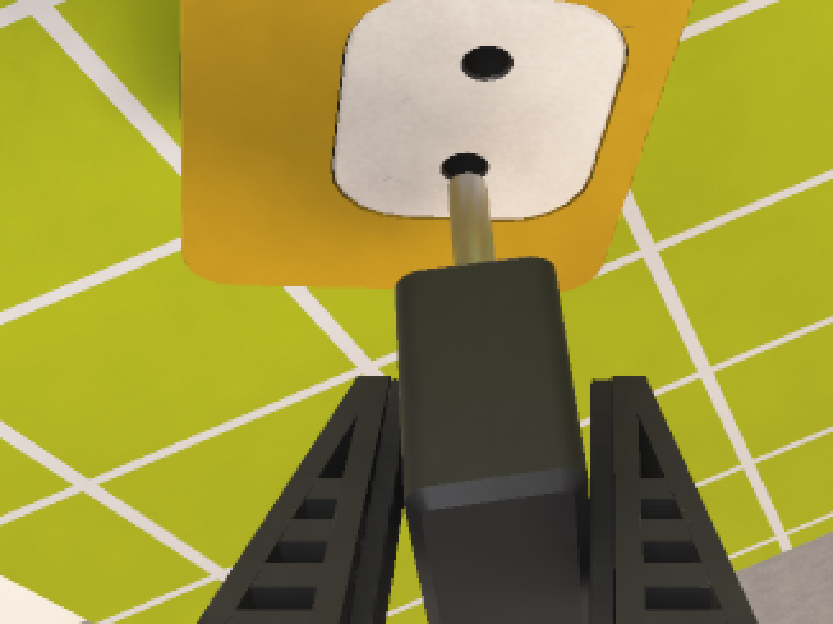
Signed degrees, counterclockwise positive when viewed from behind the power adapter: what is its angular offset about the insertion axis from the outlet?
+12

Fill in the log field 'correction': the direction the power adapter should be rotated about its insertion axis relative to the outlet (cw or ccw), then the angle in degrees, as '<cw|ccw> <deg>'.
cw 12

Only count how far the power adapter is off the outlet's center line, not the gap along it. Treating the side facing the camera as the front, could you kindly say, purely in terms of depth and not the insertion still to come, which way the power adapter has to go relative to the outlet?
Toward the front

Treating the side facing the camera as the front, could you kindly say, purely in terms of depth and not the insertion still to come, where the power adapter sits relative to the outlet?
Behind it

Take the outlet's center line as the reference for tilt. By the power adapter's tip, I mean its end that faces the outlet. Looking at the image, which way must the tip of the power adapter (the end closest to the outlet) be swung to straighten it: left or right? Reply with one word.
right

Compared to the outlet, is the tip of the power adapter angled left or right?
Left.

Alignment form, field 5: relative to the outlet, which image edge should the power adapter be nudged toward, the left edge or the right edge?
Right edge

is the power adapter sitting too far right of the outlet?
no

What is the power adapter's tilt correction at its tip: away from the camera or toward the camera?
The tip needs 6° toward the camera.

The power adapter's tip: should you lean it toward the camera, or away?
toward
